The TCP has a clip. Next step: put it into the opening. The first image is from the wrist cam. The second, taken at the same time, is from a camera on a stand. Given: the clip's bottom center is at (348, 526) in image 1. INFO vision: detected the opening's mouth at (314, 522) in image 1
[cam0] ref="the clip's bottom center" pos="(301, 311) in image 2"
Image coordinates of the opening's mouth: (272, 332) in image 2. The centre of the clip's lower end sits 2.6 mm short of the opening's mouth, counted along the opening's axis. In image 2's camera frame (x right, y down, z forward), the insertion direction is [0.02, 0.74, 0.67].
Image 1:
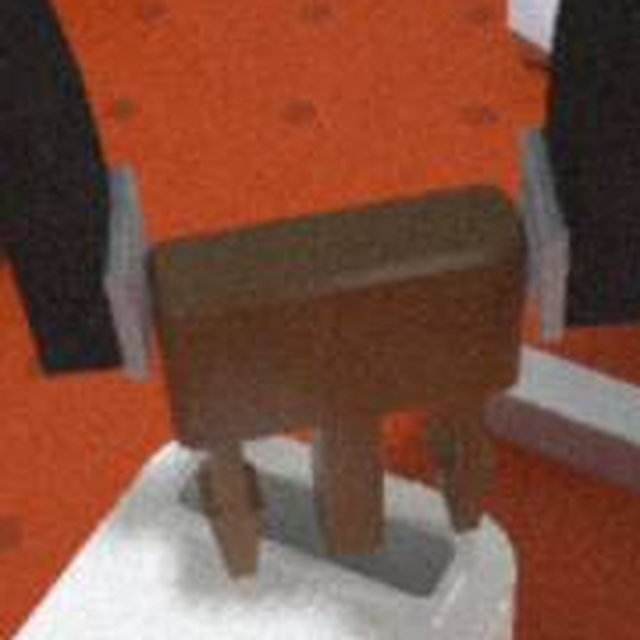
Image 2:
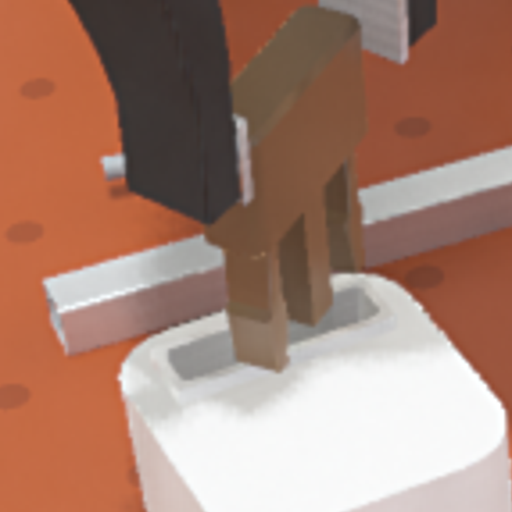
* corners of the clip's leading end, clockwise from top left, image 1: (217, 524), (462, 475), (481, 528), (229, 580)
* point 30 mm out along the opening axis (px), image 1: (301, 337)
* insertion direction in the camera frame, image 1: [0.04, 0.74, 0.67]
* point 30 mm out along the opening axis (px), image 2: (248, 171)
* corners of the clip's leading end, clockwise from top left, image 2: (321, 252), (366, 263), (281, 373), (234, 361)
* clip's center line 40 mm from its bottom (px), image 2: (279, 95)
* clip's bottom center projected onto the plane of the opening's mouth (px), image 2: (303, 324)
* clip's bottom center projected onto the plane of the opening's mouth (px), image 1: (349, 540)

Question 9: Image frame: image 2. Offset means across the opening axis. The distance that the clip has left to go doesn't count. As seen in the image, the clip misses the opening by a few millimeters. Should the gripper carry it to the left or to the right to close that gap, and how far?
To the left, 5 mm

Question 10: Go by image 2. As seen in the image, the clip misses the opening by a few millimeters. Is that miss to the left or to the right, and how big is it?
To the right, 5 mm

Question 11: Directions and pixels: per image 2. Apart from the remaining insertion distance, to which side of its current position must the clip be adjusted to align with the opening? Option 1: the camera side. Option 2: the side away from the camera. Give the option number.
1

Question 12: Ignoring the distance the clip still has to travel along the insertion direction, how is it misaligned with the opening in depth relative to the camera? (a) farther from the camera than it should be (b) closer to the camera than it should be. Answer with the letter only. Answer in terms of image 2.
a

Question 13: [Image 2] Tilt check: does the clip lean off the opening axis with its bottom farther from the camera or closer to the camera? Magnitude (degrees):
farther, 2°

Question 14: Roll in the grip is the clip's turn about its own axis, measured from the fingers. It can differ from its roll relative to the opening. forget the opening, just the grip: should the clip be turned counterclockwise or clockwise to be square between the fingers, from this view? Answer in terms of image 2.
clockwise

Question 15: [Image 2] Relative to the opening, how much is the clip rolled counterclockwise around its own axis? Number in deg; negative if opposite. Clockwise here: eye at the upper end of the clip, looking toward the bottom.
39

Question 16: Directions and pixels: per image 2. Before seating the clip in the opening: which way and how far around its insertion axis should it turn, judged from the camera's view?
clockwise 39°

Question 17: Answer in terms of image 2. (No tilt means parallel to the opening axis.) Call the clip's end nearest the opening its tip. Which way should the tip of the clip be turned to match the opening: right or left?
Right
